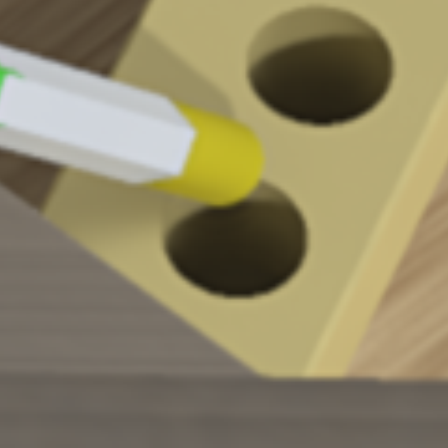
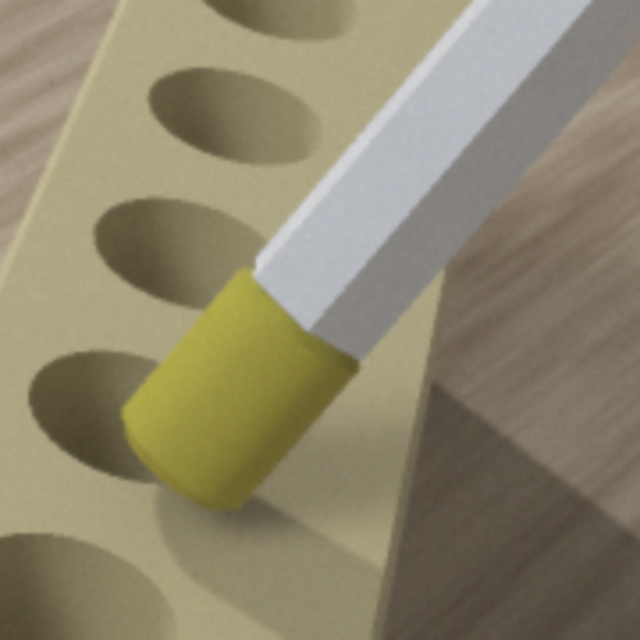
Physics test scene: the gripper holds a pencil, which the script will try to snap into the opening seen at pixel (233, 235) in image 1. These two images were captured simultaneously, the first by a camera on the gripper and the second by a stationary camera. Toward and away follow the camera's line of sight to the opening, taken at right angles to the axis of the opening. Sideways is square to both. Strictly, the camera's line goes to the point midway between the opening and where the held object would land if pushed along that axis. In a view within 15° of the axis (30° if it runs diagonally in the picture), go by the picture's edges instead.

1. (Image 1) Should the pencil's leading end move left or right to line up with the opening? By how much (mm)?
0 mm

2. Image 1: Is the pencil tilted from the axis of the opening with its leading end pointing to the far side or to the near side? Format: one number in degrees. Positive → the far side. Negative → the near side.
+6.8

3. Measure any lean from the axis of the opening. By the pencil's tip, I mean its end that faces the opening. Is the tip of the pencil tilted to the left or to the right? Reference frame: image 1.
The tip is tilted to the right.

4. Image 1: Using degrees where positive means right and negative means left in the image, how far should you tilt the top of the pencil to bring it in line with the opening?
28.6°

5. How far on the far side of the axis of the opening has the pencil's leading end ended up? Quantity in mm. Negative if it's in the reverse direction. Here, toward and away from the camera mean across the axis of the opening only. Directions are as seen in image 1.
+8

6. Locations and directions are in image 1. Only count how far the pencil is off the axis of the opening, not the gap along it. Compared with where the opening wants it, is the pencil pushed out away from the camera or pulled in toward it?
Pushed out

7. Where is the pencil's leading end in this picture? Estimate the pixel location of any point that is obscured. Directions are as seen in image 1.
(224, 162)

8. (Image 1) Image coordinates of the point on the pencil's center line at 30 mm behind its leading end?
(67, 116)

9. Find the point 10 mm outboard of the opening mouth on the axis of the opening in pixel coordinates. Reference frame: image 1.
(232, 210)

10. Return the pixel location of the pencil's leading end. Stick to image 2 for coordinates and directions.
(173, 467)

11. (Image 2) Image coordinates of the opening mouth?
(131, 415)

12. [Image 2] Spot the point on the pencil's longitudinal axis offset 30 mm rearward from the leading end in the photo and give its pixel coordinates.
(458, 133)

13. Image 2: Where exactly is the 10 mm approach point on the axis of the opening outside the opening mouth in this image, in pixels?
(161, 301)

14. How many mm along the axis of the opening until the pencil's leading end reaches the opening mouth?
2 mm

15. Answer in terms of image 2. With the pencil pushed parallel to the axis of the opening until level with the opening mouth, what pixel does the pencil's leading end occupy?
(166, 491)

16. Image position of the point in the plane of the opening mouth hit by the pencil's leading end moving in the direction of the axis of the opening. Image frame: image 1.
(225, 168)
